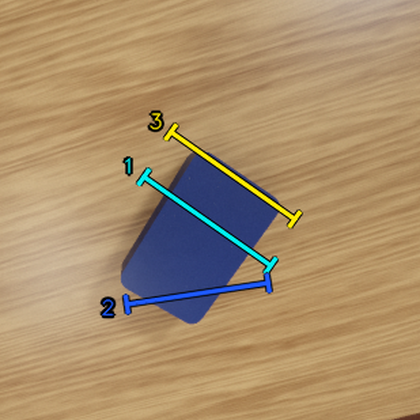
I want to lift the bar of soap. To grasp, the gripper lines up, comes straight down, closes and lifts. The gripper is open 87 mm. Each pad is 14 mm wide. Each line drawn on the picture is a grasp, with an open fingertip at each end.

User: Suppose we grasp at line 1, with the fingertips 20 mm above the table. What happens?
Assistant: It's held firmly, and lifts cleanly.
